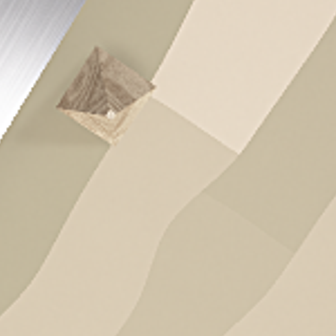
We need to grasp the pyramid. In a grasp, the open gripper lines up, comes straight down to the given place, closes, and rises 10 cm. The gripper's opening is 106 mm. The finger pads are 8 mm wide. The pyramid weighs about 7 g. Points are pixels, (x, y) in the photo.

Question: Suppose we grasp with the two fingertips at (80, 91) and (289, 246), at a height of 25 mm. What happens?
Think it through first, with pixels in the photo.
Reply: Way in: clear.
The fingers overlap it by 11 mm from their tips.
Width at the pads: 10 mm
Once gripped, the pads press on it about 20° from head-on.
Weight: about 7 g
Center of mass: (107, 101), 1 mm horizontally from the middle of where it's gripped
The pads can hold that.
Answer: It's held firmly, and lifts cleanly.
